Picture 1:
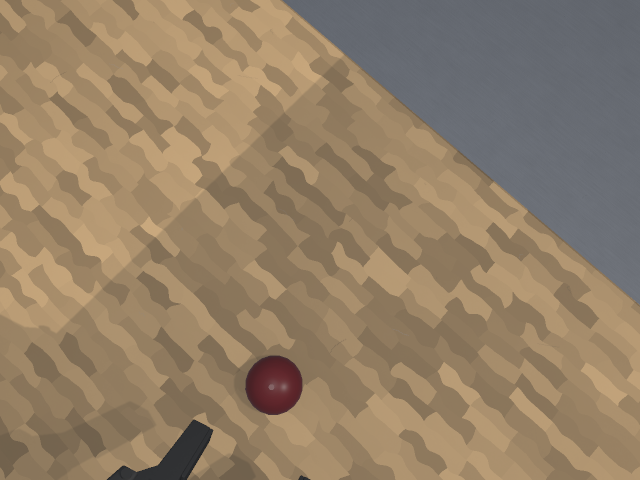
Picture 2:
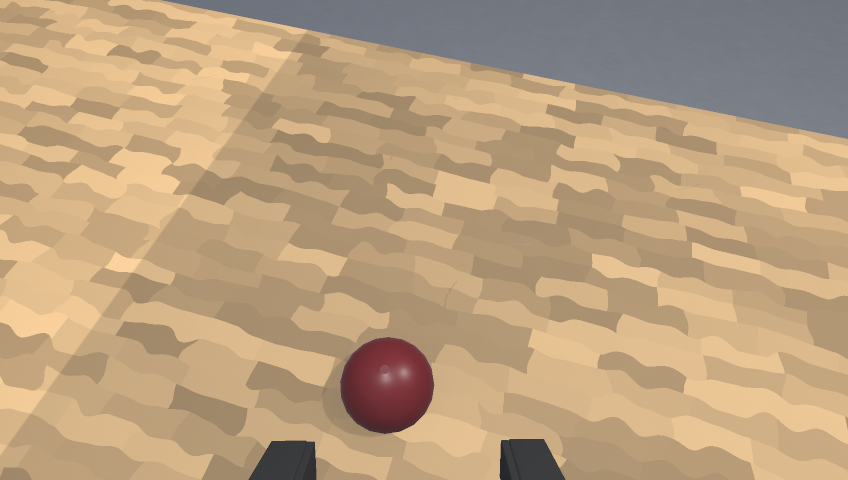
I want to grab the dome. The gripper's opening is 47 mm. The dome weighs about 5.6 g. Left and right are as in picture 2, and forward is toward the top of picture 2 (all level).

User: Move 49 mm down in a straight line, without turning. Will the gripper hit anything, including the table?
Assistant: Yes.
